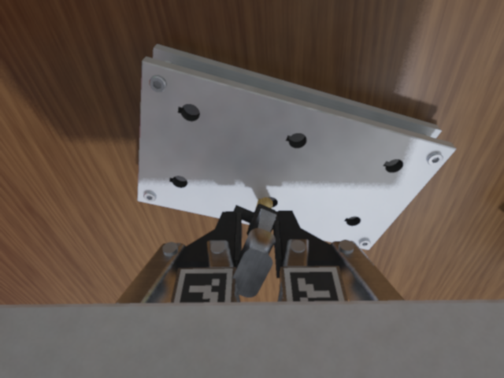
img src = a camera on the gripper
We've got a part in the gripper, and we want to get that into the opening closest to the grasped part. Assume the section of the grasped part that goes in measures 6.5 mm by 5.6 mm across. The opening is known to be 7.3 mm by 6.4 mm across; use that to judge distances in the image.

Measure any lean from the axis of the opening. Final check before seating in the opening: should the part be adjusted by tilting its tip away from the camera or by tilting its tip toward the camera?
It should be adjusted by tilting its tip 20° toward the camera.
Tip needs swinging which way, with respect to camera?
Toward the camera.
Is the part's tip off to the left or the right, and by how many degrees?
The right, 5°
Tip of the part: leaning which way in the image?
Right
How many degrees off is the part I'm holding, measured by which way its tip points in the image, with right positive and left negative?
5°
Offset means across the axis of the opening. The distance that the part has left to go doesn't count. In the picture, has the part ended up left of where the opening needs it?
Yes
